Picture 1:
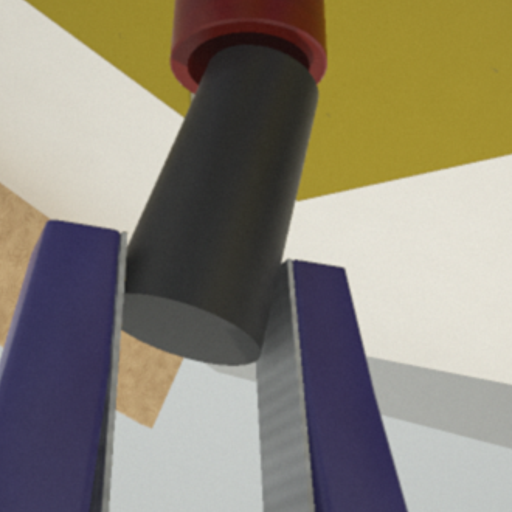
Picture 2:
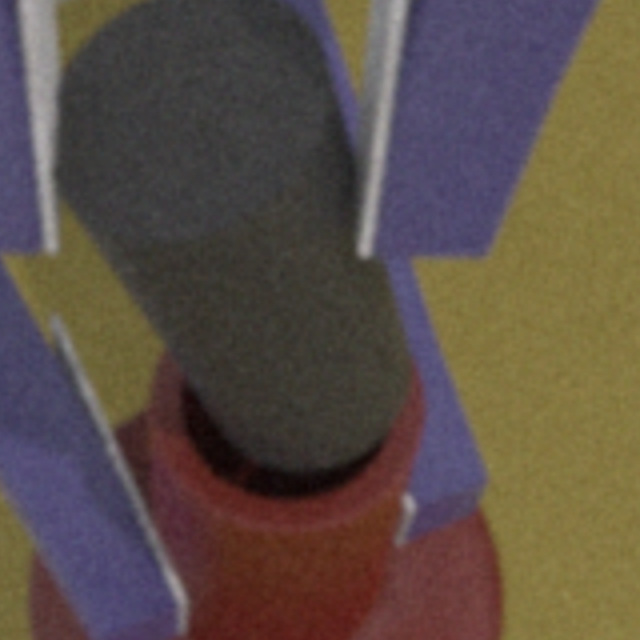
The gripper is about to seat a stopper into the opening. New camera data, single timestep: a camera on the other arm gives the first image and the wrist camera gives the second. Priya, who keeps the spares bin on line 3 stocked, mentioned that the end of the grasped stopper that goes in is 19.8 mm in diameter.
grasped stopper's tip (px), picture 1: (262, 86)
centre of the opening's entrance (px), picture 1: (248, 68)
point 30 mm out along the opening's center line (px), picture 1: (245, 245)
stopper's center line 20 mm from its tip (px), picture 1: (227, 189)
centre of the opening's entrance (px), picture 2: (287, 402)
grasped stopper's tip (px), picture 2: (310, 376)
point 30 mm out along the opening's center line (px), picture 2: (306, 226)
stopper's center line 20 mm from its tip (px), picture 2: (258, 265)
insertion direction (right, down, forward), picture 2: [0.01, 0.32, 0.95]
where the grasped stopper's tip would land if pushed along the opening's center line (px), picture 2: (308, 392)
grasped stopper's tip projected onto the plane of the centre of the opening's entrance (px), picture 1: (262, 68)

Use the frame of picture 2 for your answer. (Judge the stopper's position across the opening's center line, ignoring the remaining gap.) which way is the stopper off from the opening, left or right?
right

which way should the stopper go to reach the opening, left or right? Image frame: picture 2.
left

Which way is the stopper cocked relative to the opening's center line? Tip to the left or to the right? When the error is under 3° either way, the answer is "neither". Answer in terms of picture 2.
right

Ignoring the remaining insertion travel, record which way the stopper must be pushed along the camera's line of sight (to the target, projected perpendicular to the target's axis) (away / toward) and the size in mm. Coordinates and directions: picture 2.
Toward, 1.2 mm
